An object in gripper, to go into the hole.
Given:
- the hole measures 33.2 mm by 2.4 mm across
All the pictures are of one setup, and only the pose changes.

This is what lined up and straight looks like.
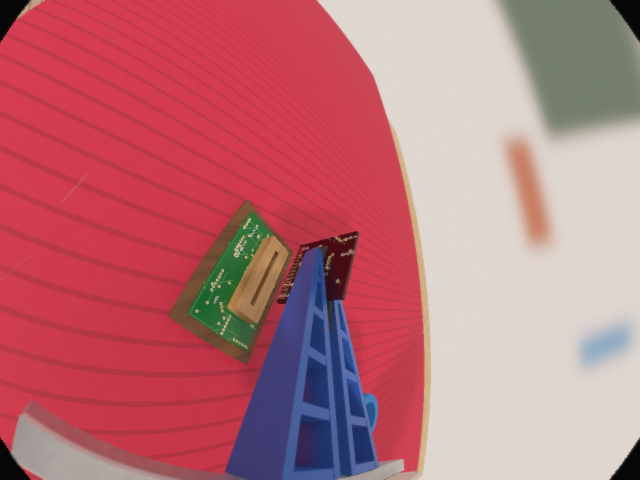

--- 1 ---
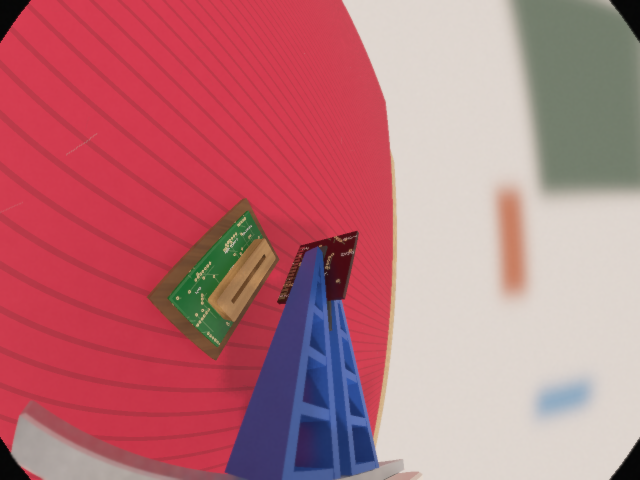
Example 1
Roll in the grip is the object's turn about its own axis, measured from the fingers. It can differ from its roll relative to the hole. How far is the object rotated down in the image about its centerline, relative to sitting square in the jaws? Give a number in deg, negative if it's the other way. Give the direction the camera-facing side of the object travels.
0

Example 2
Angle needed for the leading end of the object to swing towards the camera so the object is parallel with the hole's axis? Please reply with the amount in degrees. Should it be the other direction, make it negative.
7

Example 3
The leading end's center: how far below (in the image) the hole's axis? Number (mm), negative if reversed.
-2.7

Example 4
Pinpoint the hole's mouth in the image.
(249, 277)

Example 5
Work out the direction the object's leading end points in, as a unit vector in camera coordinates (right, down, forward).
[-0.81, 0.21, 0.54]

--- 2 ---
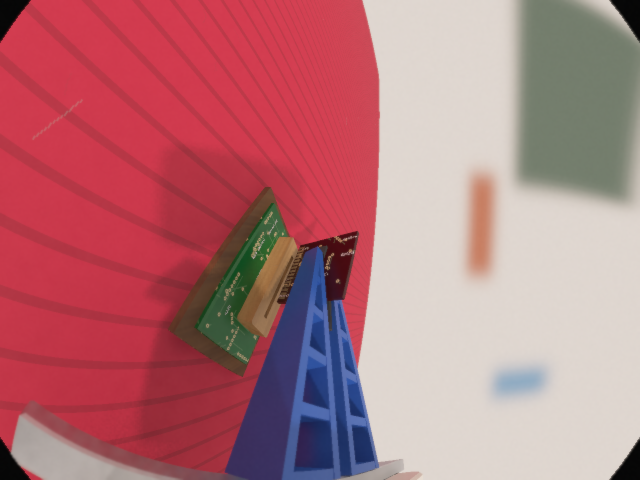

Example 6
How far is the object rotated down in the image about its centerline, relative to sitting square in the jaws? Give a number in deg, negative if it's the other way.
0

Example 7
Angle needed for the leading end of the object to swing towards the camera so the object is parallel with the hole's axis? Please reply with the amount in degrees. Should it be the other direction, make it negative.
17

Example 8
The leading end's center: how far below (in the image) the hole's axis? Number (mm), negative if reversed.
-6.0

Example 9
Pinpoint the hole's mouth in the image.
(279, 284)

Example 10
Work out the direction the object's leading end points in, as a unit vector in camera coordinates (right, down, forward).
[-0.81, 0.21, 0.54]

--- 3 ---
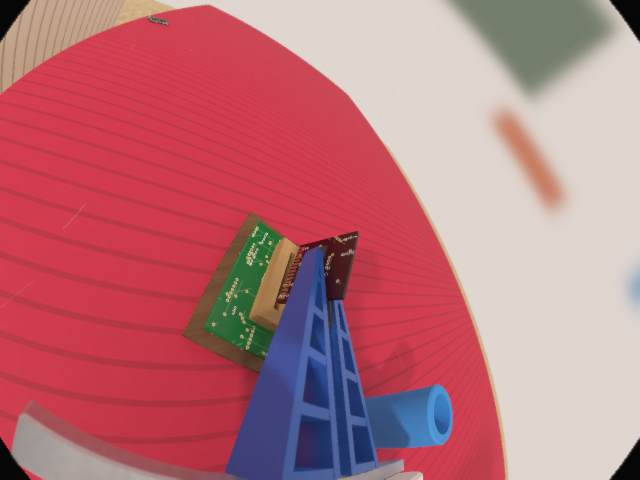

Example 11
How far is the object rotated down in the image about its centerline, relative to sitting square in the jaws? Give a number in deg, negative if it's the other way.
0

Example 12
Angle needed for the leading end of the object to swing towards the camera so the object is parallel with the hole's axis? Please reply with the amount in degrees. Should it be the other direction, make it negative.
0

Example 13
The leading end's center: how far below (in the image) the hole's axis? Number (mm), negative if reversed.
-1.0

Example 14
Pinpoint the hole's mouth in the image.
(285, 278)

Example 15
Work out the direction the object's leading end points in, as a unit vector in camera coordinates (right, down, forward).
[-0.81, 0.21, 0.54]

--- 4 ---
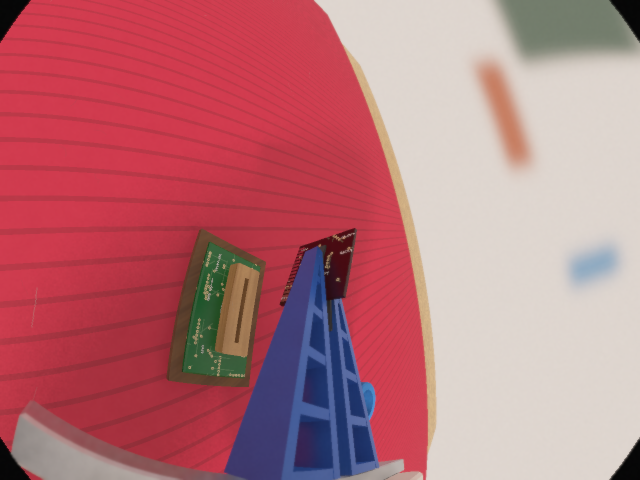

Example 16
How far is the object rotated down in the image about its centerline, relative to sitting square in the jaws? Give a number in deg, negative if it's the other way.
2

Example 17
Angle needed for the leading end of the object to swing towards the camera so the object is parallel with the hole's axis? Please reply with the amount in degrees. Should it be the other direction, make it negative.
2

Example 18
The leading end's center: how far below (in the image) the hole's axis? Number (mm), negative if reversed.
-14.7

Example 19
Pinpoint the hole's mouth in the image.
(241, 310)

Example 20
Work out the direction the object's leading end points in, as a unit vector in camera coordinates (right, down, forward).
[-0.79, 0.27, 0.56]

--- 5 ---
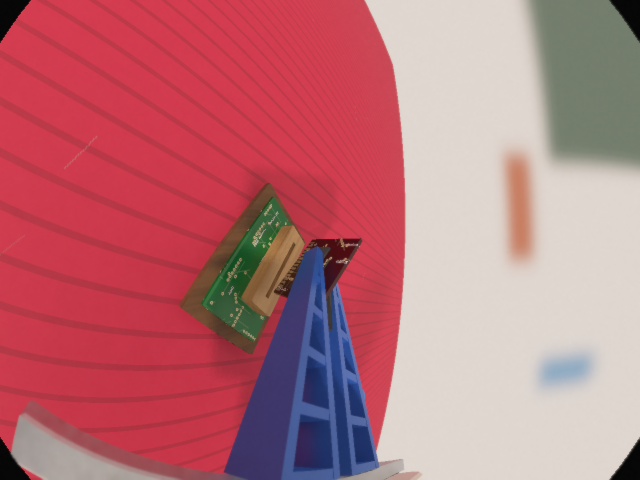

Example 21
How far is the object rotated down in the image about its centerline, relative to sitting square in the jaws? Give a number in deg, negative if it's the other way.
-1

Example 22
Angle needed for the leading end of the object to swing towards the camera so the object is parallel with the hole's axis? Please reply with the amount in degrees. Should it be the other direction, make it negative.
21

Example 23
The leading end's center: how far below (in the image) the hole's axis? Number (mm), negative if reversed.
-1.9

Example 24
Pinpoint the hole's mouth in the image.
(281, 268)

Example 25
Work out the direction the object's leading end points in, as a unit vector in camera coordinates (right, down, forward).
[-0.64, 0.01, 0.77]

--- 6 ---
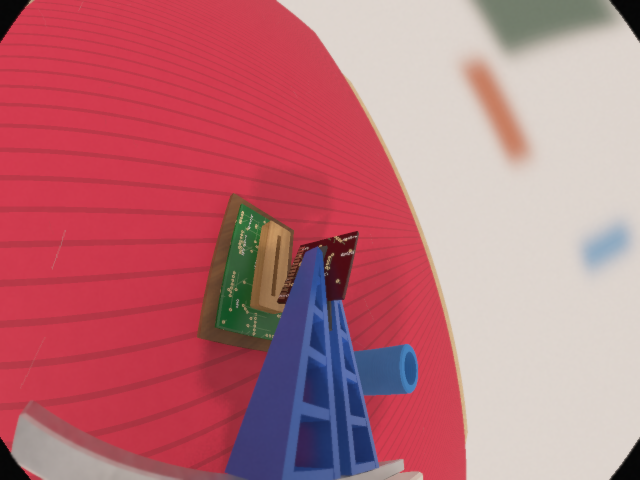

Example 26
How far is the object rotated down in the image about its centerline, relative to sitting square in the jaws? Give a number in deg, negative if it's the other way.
0

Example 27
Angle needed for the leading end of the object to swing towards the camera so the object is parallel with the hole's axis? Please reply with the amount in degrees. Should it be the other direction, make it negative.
-1

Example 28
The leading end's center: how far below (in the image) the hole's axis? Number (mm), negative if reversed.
6.1

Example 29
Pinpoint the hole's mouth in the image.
(276, 264)

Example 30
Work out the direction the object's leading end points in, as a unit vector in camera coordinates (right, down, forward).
[-0.81, 0.21, 0.54]
